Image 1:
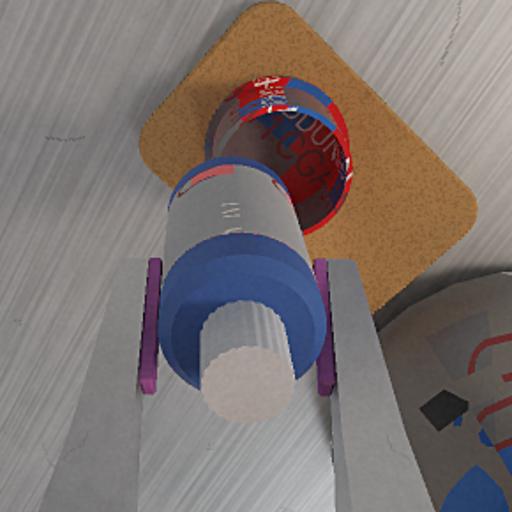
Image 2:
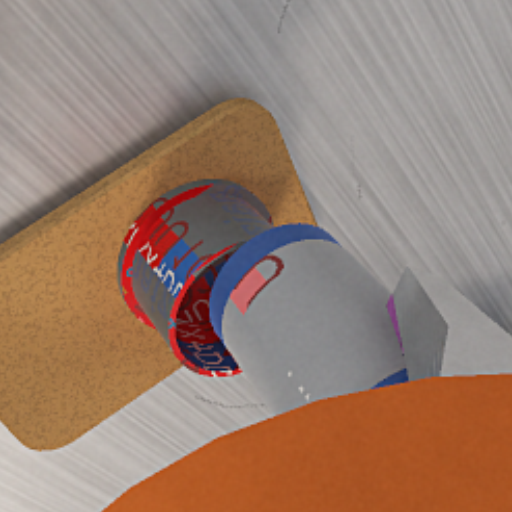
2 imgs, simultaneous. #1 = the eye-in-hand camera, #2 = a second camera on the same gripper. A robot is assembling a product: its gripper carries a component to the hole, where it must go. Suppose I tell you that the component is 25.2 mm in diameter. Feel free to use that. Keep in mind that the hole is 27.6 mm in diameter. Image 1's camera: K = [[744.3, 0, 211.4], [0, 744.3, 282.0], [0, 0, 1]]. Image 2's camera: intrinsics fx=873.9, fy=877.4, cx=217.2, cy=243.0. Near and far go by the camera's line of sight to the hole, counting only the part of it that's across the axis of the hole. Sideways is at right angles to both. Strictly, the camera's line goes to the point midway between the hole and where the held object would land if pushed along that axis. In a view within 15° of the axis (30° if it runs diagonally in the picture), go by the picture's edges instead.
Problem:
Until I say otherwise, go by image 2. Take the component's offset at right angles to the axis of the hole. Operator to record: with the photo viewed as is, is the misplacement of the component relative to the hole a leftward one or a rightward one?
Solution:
Rightward
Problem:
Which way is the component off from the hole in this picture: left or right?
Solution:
right
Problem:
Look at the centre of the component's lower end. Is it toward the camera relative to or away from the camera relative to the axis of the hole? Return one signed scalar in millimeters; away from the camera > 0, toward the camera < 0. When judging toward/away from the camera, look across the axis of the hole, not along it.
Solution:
-9.8
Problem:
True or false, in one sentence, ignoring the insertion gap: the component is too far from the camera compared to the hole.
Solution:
False, it is not too far from the camera.
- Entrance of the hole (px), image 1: (281, 175)
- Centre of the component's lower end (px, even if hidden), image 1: (229, 212)
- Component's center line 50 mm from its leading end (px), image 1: (243, 345)
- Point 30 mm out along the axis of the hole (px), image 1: (293, 228)
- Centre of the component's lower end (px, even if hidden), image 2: (272, 283)
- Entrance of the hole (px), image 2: (243, 310)
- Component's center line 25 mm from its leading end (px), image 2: (350, 375)
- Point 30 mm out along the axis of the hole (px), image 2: (331, 411)
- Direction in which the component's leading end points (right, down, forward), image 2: [-0.41, -0.50, 0.76]
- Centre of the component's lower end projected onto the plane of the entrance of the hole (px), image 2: (245, 254)
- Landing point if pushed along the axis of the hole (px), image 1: (229, 196)
